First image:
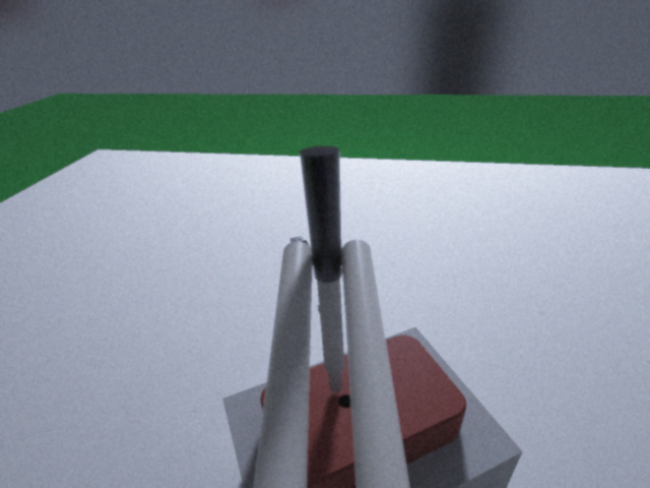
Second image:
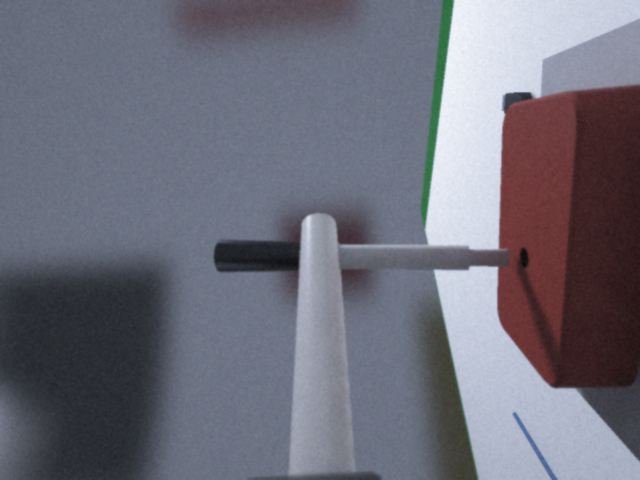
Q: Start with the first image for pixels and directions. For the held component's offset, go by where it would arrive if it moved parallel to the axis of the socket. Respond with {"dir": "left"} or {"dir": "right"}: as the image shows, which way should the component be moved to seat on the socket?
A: {"dir": "right"}
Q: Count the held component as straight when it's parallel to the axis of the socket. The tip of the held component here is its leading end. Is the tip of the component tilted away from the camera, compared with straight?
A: No
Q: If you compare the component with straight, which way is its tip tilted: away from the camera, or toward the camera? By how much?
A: Toward the camera, 7.1 degrees
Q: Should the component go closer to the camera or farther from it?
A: Closer
